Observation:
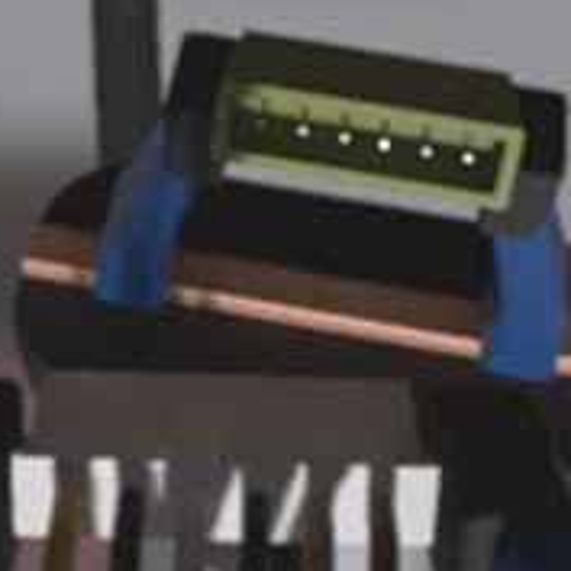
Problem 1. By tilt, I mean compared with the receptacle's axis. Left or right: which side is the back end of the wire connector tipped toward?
Right
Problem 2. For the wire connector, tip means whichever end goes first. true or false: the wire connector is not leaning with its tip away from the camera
false
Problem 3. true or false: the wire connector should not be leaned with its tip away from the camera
true
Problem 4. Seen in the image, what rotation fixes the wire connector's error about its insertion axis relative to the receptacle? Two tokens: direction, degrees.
clockwise 6
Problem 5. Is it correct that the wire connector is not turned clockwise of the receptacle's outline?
Yes
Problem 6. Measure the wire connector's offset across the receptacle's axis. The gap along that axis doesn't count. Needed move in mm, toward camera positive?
11 mm
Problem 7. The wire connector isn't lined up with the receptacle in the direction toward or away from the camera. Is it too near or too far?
Too far
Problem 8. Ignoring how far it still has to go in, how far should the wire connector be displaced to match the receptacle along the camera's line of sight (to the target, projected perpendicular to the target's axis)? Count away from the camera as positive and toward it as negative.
-11 mm
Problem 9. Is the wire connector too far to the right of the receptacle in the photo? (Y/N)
N
